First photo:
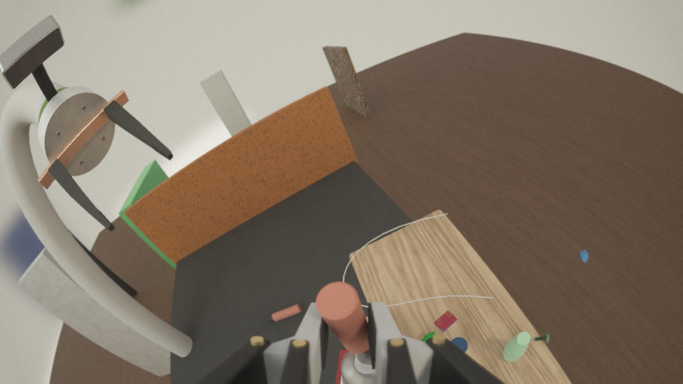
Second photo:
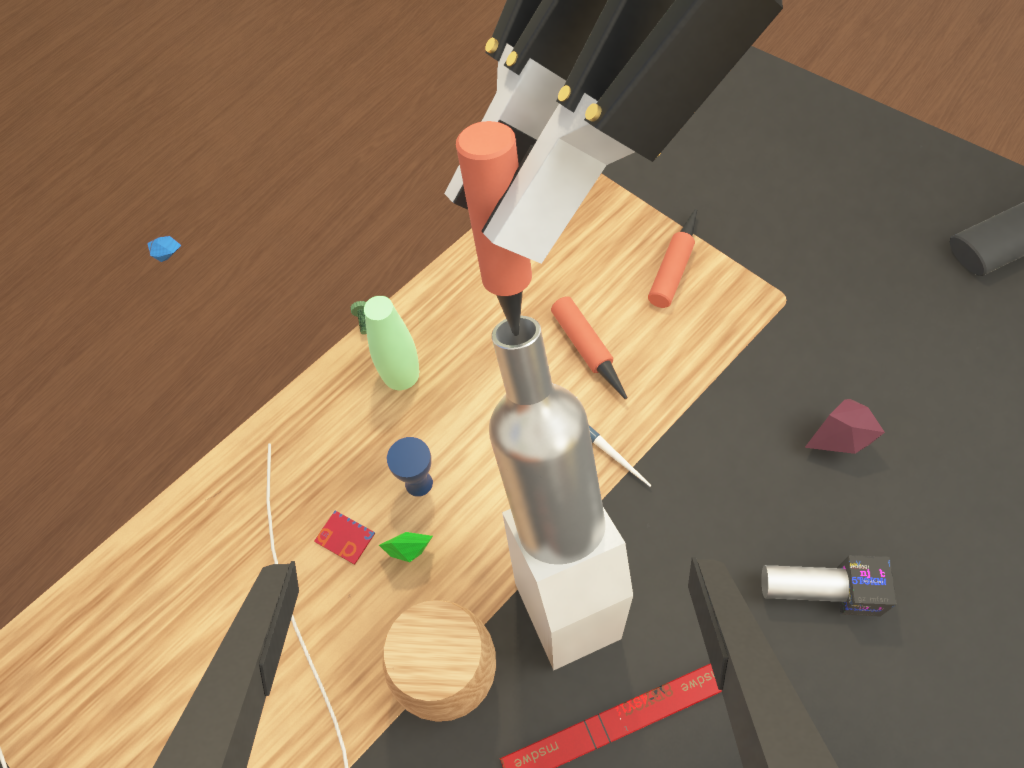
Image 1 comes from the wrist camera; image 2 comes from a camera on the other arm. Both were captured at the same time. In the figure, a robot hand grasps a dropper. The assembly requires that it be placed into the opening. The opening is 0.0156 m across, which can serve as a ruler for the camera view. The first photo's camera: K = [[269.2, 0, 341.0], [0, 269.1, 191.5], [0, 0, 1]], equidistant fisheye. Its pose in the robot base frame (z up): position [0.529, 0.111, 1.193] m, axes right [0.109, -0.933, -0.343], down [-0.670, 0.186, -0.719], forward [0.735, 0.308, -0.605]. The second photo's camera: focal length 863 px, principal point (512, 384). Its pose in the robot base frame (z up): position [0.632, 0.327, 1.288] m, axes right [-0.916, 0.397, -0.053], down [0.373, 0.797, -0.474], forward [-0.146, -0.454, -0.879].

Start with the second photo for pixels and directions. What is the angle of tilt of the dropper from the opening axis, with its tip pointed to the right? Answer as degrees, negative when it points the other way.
-3
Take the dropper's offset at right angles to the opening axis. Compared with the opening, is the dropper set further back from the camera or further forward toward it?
Further forward
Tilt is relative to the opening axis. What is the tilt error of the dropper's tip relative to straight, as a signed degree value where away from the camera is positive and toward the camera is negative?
+10°
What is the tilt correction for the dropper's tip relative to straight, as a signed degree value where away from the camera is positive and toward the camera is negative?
-10°
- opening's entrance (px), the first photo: (369, 354)
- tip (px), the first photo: (364, 351)
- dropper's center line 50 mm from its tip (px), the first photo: (352, 329)
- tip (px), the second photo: (515, 333)
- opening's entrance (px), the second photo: (515, 331)
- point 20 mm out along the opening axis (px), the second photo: (506, 290)
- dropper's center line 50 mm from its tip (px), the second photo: (500, 236)
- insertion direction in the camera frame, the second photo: [0.18, 0.71, 0.69]
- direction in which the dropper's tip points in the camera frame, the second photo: [0.10, 0.59, 0.80]
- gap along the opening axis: 2.2 mm
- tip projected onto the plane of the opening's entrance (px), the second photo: (516, 337)
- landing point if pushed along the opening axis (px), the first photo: (364, 352)
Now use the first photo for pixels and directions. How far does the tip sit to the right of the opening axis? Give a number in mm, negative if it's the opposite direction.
-3.6
